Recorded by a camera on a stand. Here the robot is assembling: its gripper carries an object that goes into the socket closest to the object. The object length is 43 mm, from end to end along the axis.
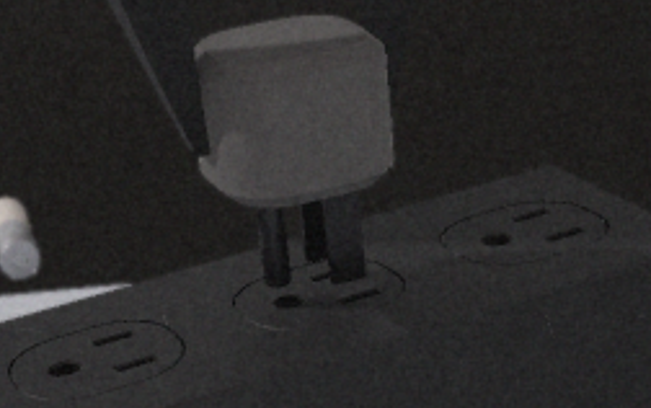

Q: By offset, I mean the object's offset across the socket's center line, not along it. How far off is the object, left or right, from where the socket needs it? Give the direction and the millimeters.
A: 1.4 mm left
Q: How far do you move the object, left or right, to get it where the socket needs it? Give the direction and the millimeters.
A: 1.4 mm right
